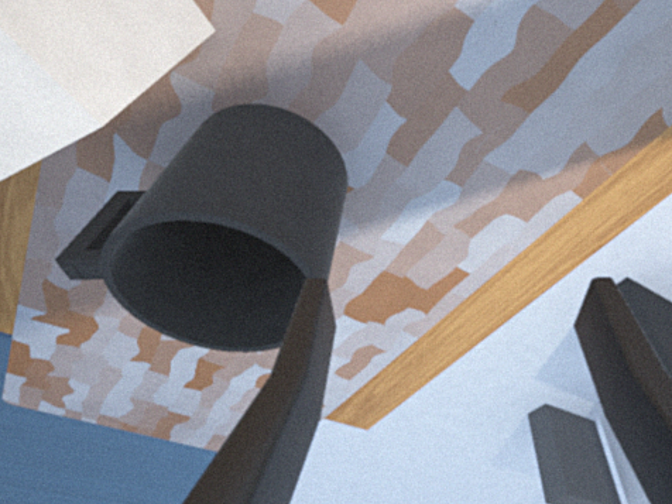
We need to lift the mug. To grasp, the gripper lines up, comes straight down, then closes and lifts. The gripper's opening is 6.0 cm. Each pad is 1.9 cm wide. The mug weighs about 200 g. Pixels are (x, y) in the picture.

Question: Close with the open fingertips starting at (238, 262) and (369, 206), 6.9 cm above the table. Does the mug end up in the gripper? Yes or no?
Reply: Yes
